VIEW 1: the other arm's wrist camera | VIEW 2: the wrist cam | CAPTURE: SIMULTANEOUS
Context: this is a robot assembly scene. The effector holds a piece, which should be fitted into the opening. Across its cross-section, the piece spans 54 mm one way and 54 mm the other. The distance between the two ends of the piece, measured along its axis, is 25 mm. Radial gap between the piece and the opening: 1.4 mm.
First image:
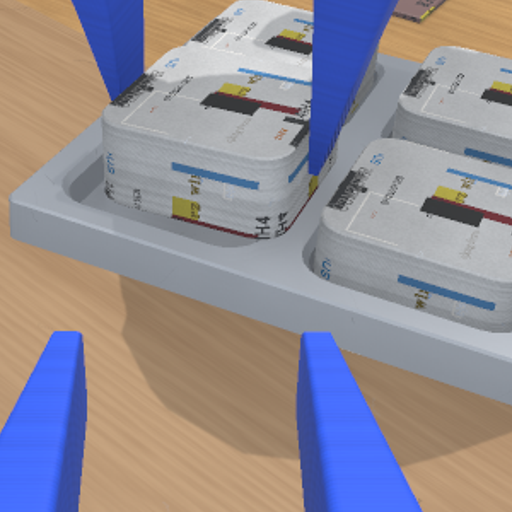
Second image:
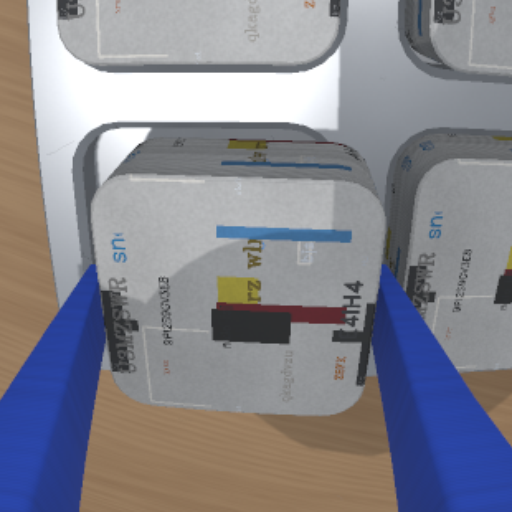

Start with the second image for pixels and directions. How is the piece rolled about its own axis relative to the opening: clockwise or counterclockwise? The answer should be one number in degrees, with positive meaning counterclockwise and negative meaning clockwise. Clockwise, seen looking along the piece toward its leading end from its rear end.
0
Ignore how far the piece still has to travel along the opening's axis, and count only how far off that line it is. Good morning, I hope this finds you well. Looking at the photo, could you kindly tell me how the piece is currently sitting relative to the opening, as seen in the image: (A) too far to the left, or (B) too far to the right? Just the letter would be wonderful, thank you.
B
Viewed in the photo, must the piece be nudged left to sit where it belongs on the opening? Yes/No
Yes
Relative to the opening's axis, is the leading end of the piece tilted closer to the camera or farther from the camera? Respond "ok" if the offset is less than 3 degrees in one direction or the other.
ok
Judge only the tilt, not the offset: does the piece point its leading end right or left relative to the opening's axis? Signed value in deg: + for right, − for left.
+3
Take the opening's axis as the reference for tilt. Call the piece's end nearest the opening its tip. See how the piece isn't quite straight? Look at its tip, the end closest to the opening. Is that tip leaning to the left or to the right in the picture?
Right
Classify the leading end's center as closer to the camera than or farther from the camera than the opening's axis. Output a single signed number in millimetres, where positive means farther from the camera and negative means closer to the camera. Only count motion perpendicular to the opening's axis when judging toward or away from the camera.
-1.5
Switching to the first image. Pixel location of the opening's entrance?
(192, 171)
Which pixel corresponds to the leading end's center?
(223, 174)
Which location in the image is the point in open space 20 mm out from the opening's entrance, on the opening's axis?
(196, 110)
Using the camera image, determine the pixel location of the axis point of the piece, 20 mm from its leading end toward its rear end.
(224, 112)
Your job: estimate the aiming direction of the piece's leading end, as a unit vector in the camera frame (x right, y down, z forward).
[-0.01, 0.84, 0.54]
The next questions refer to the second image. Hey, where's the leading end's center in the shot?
(245, 252)
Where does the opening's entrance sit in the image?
(204, 249)
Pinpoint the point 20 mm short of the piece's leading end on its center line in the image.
(237, 297)
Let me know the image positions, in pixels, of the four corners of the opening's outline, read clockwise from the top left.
(76, 130), (333, 132), (318, 349), (100, 343)
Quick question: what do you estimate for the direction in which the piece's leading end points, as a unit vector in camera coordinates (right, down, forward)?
[0.08, -0.37, 0.93]
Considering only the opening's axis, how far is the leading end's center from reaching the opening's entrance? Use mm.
2.0 mm
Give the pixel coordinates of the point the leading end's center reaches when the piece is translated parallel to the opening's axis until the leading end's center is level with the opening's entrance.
(245, 248)
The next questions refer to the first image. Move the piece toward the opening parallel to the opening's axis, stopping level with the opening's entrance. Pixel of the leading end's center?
(223, 180)
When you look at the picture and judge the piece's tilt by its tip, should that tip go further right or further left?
The tip should go further left.
